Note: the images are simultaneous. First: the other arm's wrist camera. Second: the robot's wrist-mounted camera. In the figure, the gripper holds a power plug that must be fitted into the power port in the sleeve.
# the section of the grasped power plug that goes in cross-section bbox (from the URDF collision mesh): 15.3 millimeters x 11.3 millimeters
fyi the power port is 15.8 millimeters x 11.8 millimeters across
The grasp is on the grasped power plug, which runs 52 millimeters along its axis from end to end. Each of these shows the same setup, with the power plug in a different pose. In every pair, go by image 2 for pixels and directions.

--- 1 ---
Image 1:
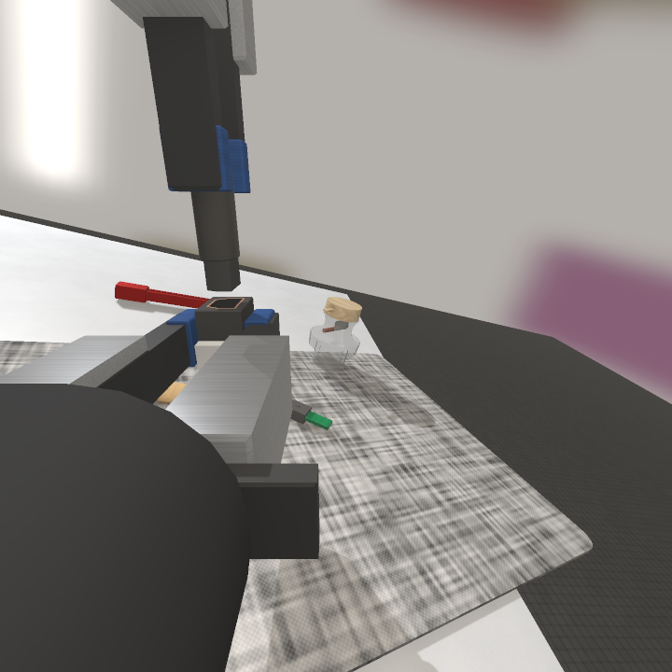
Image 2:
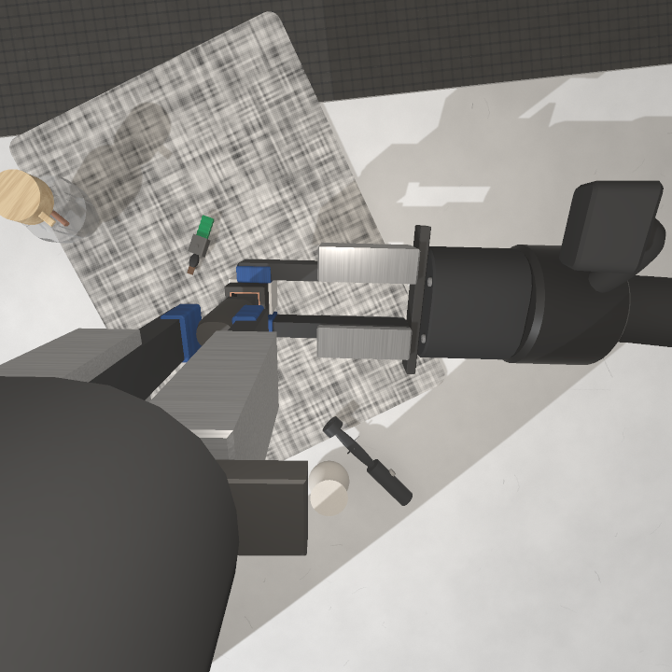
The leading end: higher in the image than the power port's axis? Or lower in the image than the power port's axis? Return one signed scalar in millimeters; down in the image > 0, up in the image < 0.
0.0

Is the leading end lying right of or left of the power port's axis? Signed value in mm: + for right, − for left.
0.0

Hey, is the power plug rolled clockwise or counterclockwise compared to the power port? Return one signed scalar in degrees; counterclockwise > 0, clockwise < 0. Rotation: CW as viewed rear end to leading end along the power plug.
0

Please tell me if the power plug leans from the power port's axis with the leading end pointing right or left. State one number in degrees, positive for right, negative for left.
0

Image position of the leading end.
(242, 306)

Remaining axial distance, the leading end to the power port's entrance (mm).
7.1 mm

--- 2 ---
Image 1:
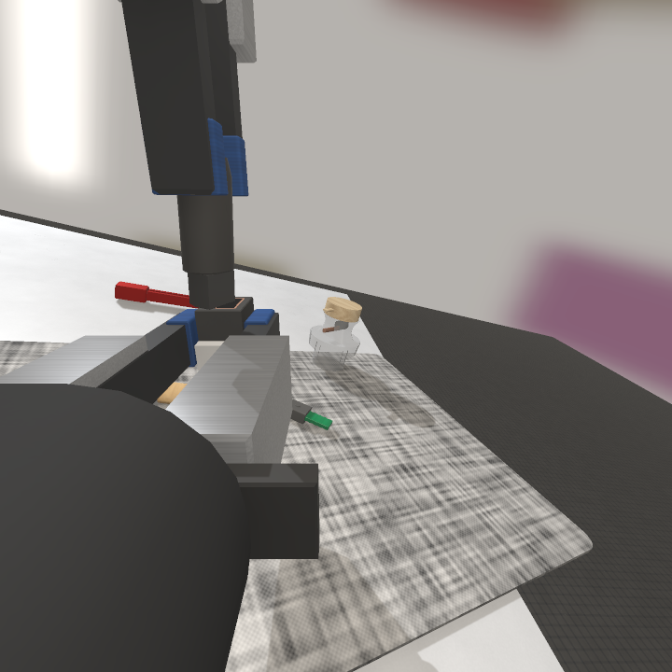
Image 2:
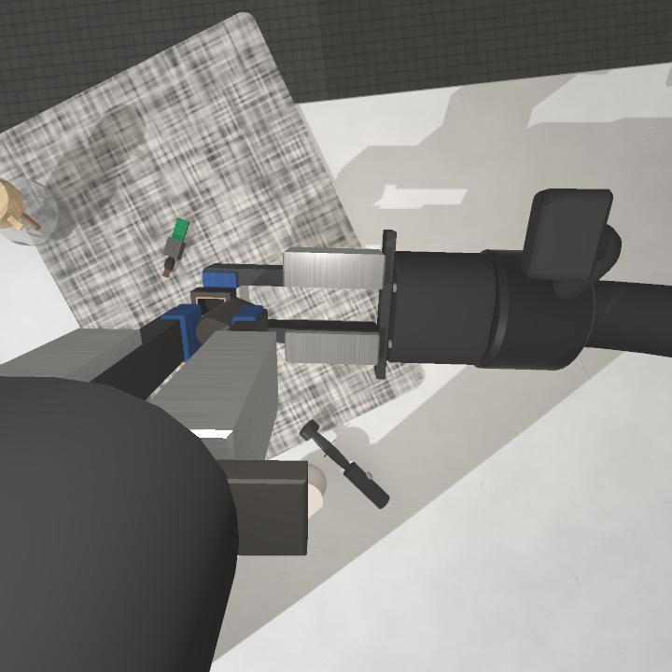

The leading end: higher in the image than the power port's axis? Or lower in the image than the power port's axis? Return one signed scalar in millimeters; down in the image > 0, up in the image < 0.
-0.4

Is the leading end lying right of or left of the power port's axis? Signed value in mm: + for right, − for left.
20.9

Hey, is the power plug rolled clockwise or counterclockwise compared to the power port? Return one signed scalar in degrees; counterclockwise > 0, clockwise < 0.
-22

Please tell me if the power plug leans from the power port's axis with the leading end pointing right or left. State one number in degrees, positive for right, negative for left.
1

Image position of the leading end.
(244, 310)

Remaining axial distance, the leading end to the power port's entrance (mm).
5.6 mm

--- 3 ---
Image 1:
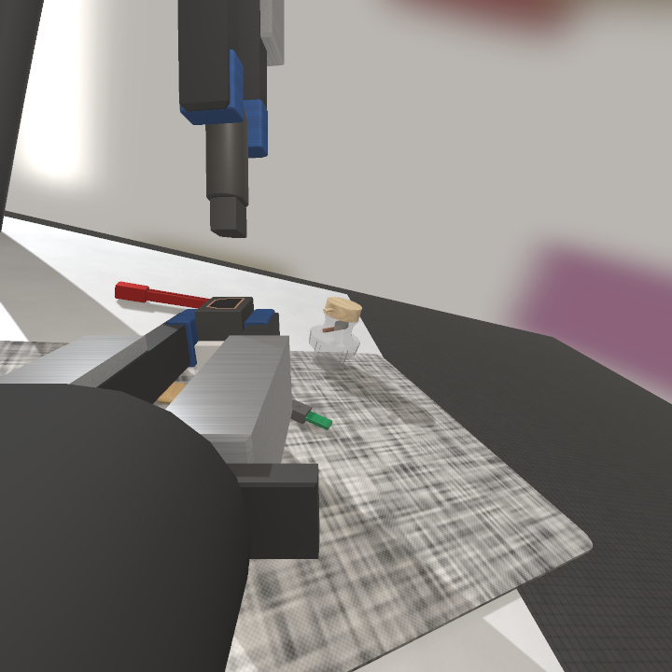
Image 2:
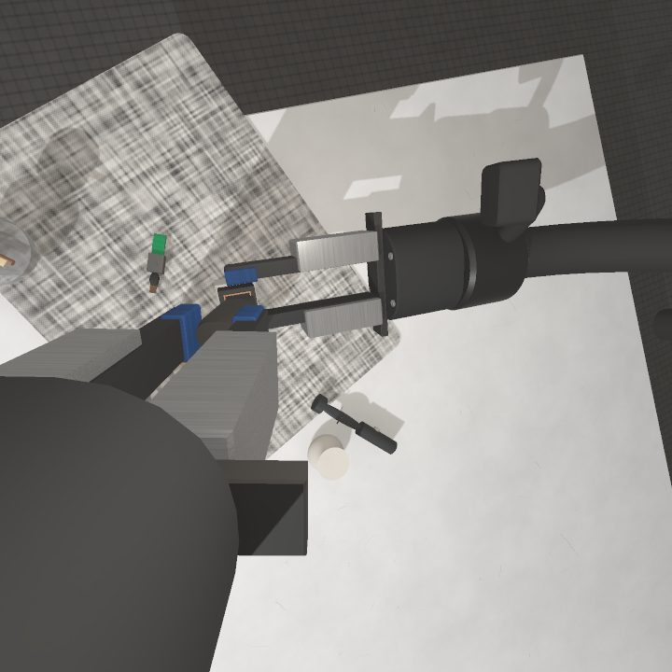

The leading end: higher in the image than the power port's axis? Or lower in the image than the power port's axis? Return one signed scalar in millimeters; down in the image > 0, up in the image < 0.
-4.8

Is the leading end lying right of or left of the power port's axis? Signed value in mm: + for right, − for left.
0.4

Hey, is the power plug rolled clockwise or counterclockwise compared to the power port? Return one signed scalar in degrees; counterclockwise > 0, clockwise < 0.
-2

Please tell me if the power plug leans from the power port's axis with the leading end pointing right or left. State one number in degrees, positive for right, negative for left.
17

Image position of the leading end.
(242, 306)

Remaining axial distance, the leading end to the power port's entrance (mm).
30.3 mm
